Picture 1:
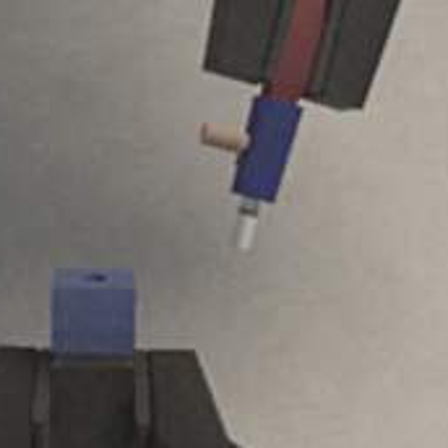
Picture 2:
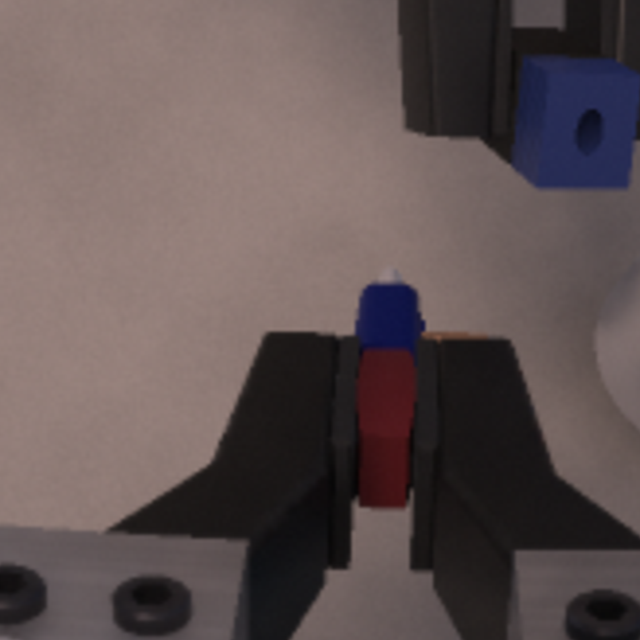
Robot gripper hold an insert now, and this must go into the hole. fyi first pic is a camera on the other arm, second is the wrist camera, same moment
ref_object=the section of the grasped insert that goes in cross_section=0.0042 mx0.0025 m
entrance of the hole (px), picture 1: [94, 277]
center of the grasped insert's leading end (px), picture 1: [238, 247]
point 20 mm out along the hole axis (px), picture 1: [97, 100]
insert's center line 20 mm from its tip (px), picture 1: [280, 93]
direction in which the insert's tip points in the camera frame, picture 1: [-0.27, 0.96, -0.01]
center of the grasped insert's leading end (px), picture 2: [389, 287]
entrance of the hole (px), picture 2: [589, 132]
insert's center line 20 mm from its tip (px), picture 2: [386, 390]
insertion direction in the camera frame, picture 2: [-0.23, -0.17, 0.96]
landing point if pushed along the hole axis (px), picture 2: [386, 283]
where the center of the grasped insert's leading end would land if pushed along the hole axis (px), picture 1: [237, 256]
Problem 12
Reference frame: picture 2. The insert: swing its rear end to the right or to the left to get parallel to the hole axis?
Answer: right
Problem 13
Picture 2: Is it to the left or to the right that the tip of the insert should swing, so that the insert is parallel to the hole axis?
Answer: left
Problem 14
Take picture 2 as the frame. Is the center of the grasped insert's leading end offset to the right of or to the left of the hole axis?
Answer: left
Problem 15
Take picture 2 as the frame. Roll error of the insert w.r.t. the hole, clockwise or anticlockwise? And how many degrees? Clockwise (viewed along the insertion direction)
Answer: anticlockwise, 4°
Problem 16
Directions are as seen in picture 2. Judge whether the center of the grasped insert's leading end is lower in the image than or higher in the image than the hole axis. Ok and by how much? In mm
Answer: lower, 13.0 mm
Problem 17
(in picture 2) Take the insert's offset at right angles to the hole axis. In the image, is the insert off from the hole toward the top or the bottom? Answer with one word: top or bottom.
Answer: bottom
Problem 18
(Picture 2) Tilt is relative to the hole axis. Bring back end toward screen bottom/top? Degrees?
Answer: Toward screen top, 4°
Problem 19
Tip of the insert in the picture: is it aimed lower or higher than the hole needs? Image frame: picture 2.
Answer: higher
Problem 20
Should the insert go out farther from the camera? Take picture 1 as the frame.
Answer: No
